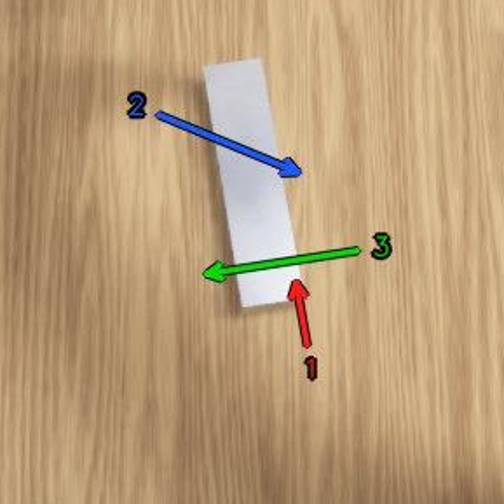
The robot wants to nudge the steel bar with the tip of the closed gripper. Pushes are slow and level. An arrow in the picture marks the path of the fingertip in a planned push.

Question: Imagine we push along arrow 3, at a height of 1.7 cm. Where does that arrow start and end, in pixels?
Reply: From [357, 250] to [207, 273]

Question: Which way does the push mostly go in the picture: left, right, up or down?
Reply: left

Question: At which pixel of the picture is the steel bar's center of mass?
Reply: [251, 184]

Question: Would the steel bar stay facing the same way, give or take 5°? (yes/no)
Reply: no
